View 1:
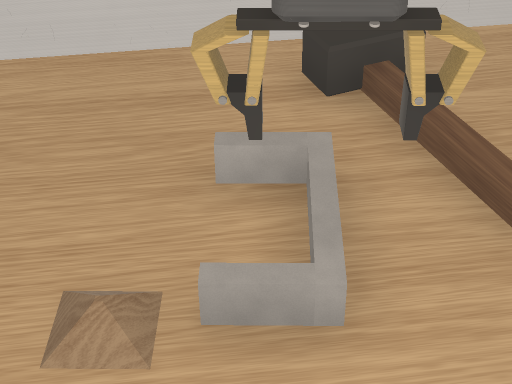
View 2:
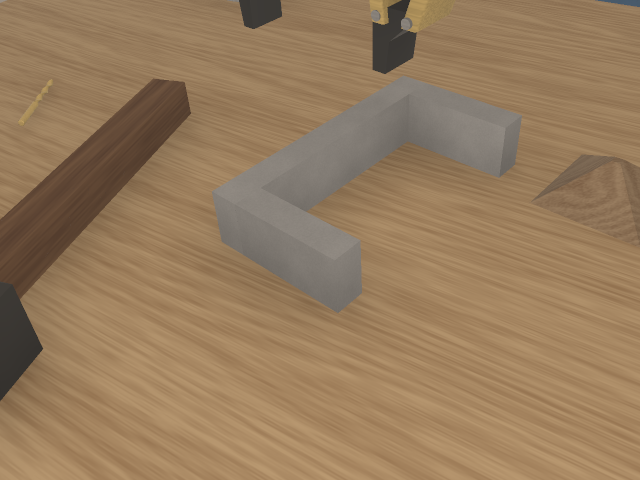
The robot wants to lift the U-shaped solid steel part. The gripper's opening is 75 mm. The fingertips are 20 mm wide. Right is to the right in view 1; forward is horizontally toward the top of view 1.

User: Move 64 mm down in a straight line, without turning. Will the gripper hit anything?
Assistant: No.
